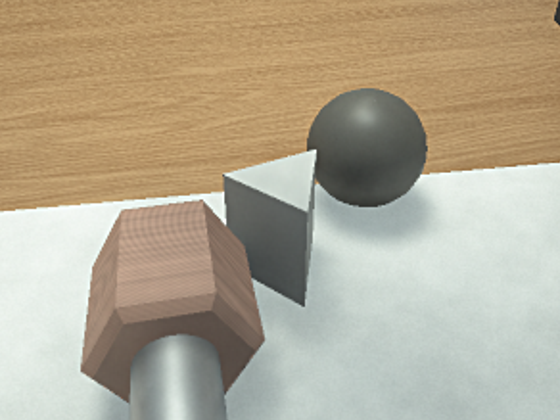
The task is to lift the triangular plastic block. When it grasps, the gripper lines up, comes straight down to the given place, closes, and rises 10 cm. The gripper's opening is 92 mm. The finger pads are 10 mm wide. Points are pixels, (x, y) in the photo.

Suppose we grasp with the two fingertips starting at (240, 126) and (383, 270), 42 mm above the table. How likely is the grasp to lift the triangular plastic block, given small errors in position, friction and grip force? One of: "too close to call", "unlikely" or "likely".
too close to call
